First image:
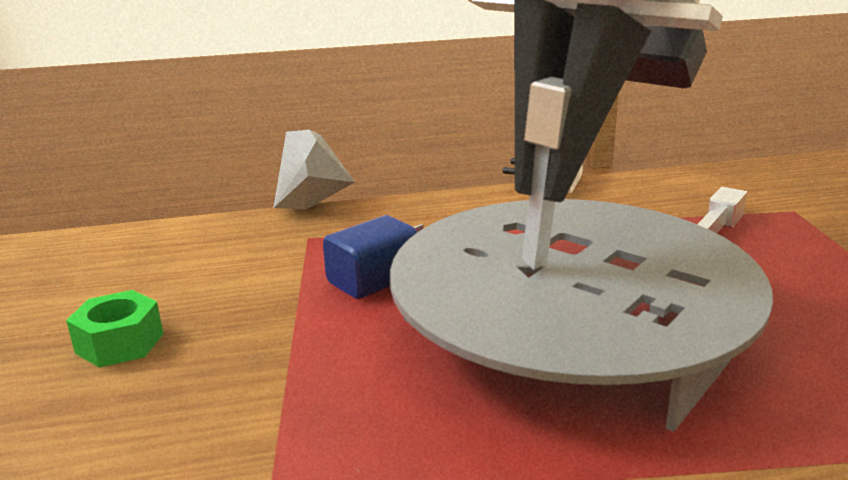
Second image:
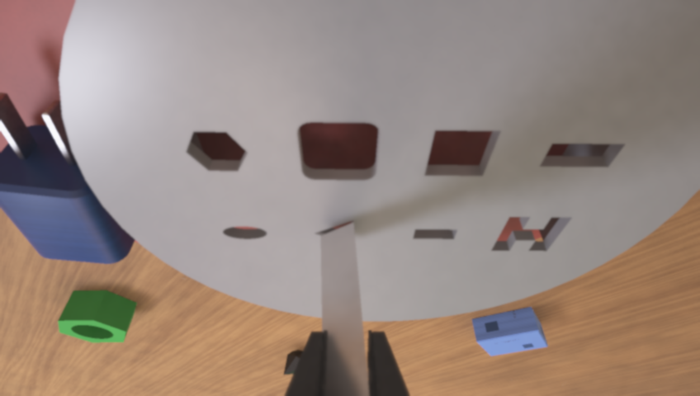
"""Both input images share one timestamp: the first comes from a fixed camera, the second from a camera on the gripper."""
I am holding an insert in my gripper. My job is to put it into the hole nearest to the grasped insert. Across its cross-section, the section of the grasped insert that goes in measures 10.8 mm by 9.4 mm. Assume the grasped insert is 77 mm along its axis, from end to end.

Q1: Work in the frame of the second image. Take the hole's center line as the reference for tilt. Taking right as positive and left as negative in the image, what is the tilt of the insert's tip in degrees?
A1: -4°

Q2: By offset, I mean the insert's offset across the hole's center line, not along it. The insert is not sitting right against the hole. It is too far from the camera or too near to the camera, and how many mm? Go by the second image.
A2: Too near to the camera, by 2.6 mm.

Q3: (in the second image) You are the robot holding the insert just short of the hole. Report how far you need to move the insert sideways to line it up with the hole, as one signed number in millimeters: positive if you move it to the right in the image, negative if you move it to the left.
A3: -0.7 mm

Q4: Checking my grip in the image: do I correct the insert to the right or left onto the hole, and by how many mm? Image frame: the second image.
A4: Left, 0.7 mm

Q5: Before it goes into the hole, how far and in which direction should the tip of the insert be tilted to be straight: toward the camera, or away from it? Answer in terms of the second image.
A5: 3° toward the camera

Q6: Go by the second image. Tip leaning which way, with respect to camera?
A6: Away from the camera.

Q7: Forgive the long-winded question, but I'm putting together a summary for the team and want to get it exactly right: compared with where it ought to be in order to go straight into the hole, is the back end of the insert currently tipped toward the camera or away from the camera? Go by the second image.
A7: Toward
